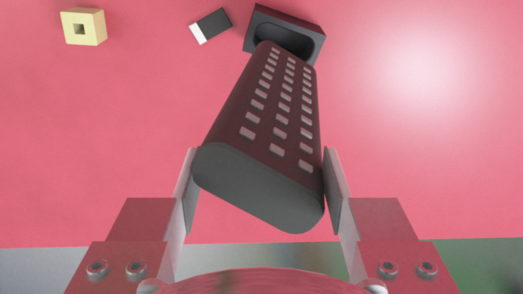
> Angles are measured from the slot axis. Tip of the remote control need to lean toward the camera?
Yes
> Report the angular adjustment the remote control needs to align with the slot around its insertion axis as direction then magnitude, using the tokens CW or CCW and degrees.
CCW 11
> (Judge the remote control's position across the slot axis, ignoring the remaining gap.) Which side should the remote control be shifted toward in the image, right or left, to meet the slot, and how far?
Right, 2 mm
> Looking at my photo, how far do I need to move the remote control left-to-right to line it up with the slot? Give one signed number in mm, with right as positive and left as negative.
+2 mm
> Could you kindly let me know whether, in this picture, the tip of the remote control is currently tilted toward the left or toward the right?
The tip is tilted toward the right.
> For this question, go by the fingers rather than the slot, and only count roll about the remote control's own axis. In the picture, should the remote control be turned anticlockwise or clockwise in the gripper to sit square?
anticlockwise
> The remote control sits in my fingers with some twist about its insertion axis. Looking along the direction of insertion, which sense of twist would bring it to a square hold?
Counterclockwise
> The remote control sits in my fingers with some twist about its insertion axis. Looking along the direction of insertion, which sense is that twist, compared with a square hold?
Clockwise
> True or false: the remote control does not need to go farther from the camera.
True
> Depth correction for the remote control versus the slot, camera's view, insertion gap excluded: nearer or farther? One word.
nearer
